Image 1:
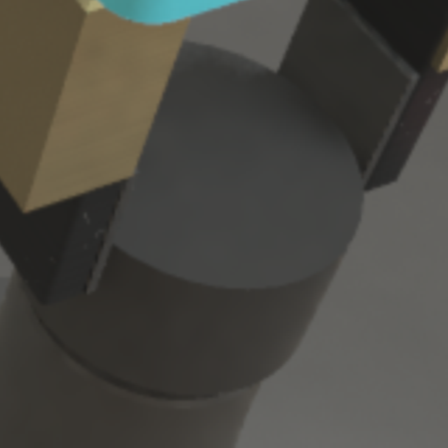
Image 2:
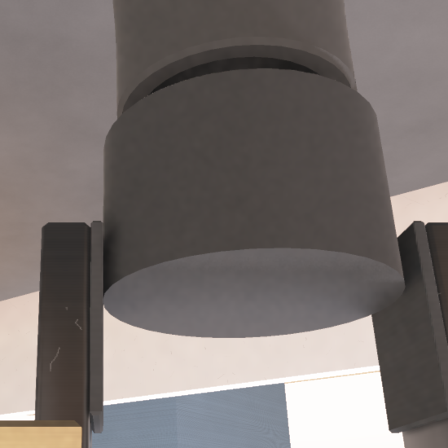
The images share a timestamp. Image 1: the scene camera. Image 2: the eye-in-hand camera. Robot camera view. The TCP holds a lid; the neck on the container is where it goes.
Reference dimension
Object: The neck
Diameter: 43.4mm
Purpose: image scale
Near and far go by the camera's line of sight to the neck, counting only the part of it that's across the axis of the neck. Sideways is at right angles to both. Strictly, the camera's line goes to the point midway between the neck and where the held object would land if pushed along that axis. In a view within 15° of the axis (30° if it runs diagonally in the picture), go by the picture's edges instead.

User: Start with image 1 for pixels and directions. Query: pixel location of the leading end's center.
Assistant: [158, 265]
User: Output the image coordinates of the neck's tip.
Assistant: [148, 289]
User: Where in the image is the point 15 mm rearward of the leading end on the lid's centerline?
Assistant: [179, 211]
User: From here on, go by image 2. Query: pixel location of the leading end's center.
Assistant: [236, 148]
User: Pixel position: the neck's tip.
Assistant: [234, 117]
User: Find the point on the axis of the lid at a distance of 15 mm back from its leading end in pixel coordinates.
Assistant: [242, 224]
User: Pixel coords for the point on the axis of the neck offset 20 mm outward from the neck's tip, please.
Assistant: [242, 215]
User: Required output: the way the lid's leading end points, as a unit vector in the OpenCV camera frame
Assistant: [0.01, -0.93, 0.38]
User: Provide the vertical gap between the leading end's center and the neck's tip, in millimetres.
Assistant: 7
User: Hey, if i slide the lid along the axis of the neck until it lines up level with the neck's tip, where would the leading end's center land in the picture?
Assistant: [234, 117]
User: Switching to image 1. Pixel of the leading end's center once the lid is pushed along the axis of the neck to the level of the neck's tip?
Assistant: [148, 289]
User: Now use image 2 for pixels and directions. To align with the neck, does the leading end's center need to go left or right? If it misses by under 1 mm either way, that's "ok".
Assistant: ok
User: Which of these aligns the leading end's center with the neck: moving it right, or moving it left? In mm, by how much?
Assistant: 0 mm
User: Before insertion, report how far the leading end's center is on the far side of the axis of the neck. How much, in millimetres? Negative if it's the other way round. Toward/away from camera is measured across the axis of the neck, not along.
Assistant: 0
